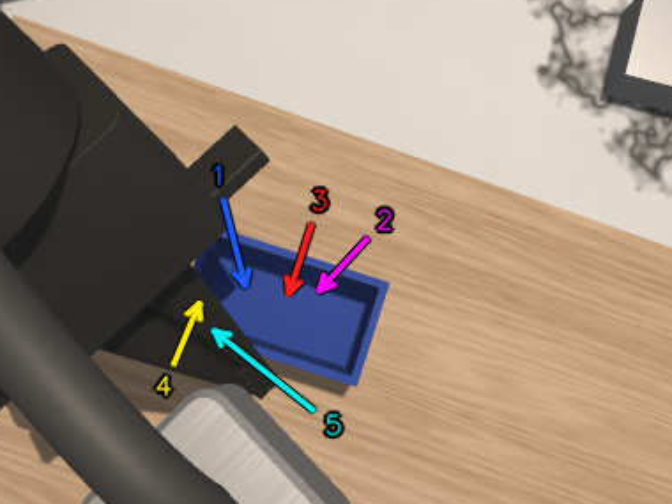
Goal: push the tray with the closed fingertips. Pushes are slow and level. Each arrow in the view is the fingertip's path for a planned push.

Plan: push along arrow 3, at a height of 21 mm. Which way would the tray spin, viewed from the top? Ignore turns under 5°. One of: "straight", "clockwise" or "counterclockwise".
straight
